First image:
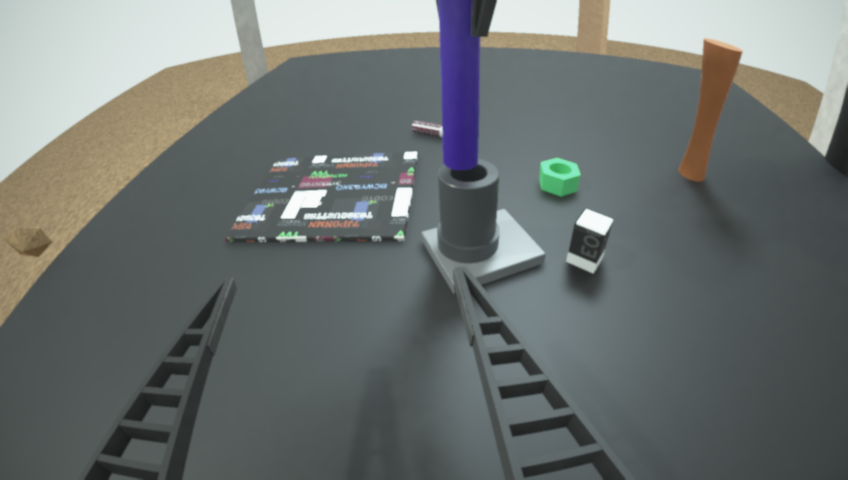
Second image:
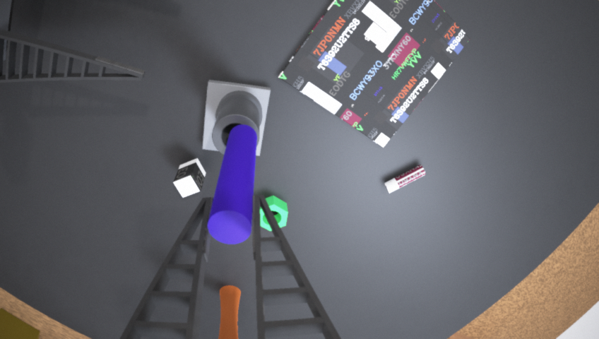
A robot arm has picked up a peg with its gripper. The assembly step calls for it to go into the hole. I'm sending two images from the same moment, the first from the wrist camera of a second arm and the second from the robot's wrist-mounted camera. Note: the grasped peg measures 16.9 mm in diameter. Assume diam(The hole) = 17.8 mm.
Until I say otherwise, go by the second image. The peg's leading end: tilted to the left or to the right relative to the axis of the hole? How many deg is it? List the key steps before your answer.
Leading end at (243, 137)
50 mm back along its center line: (235, 182)
If it were straight, that would be at (238, 182)
The difference has a component of 2.8 px to the left
At about 2.15 px/mm, that's 2.8 / 2.15 = 1.3 mm
Its rear end leans asin(1.3 / 50) = 1° that way, so its leading end points to the right
Answer: 1° right

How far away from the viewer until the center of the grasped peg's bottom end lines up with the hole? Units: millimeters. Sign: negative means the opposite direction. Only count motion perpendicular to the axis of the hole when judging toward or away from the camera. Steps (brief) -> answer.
The second image: leading end at (243, 137), hole at (235, 137)
The first image: leading end at (460, 161), hole at (468, 172)
Let g be the gap along the axis, d the offset away from the second image's camera, and s the offset to the right in the second image
s ≈ 4.5 mm
In the second image it looks -0.4 mm out along the axis: 0.42 g + 0.91 d - 0.02 s = -0.4
In the first image it looks 5.2 mm out along the axis: 0.87 g + 0.22 d + 0.45 s = 5.2
Solving: g = 4.2 mm, d = -2.3 mm
Answer: +2.3
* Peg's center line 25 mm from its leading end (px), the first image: (460, 113)
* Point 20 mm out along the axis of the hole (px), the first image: (468, 134)
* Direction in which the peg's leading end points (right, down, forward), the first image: [0.05, 0.76, 0.65]
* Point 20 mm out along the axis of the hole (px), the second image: (233, 151)
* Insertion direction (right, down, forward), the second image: [-0.11, -0.50, 0.86]
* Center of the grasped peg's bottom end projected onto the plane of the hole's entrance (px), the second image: (243, 134)
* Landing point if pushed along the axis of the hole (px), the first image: (460, 168)
